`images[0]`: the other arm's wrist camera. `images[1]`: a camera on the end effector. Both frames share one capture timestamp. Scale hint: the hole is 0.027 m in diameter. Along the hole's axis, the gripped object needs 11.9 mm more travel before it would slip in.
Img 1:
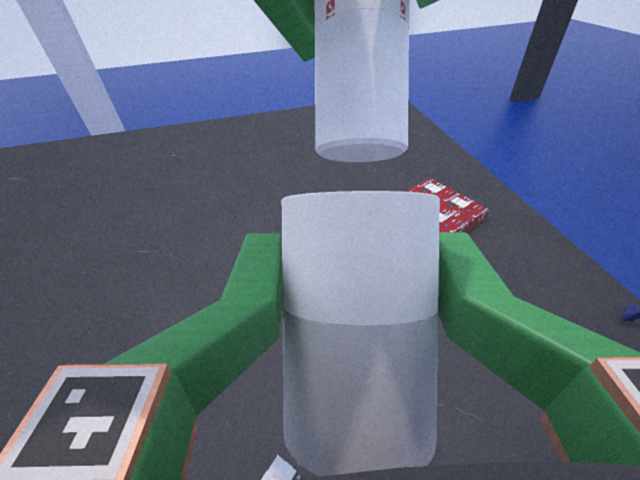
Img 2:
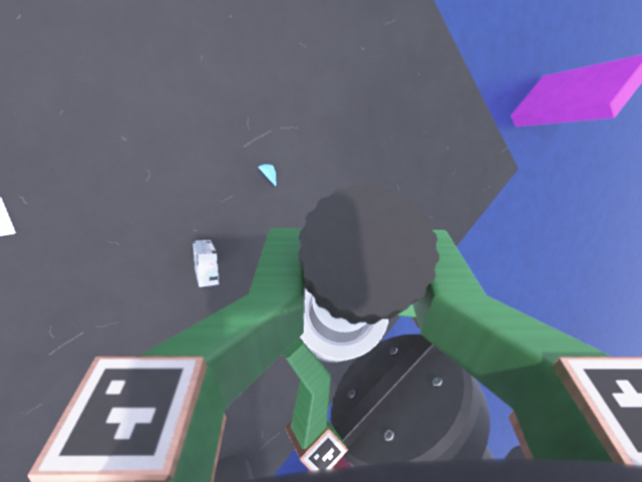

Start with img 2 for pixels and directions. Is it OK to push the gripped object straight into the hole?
Yes. It's lined up and straight, so push it straight in.
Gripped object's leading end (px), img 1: (360, 153)
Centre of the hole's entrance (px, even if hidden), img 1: (358, 199)
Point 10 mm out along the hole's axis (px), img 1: (358, 160)
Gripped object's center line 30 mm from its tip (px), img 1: (361, 35)
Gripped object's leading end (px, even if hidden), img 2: (343, 300)
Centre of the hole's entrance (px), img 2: (341, 308)
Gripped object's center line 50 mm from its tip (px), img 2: (362, 259)
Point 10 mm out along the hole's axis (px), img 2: (343, 303)
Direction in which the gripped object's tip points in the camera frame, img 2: [-0.03, 0.35, 0.94]
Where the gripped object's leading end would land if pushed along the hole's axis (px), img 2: (341, 305)
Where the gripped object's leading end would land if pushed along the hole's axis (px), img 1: (360, 199)
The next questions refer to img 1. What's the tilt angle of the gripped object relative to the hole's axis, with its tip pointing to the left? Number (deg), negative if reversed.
0
